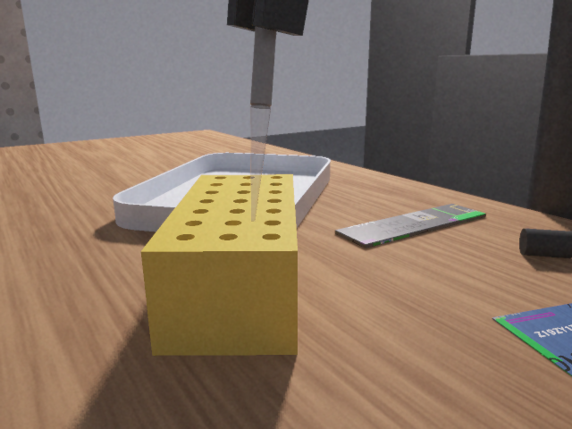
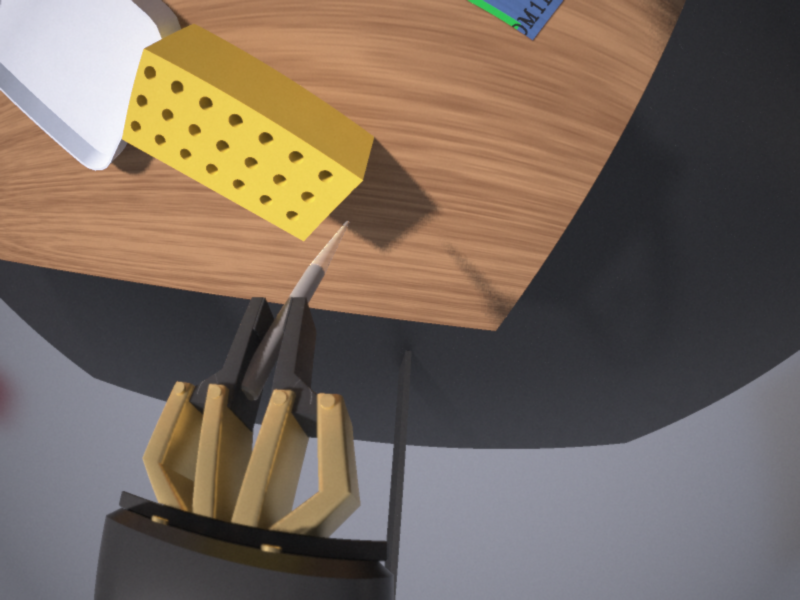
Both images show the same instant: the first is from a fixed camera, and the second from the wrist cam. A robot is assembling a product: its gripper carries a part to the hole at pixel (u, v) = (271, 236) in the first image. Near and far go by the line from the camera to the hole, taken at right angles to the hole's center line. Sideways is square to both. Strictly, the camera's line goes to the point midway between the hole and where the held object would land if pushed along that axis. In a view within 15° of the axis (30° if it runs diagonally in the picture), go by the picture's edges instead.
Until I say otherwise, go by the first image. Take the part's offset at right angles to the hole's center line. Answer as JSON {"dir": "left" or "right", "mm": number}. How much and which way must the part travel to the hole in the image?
{"dir": "right", "mm": 8.1}
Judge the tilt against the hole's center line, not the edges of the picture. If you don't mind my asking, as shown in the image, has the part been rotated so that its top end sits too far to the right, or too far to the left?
Its top end sits 5° too far to the right.
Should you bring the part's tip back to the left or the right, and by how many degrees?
The right, 5°
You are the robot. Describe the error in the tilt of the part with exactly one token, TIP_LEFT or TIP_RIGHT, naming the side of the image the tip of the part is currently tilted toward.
TIP_LEFT
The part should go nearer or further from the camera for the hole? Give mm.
Further, 24.1 mm.
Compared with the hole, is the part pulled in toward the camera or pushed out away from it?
Pulled in
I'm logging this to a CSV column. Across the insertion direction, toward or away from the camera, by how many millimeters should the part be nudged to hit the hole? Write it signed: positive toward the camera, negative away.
-24.1
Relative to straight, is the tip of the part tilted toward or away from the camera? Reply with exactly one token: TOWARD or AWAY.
TOWARD
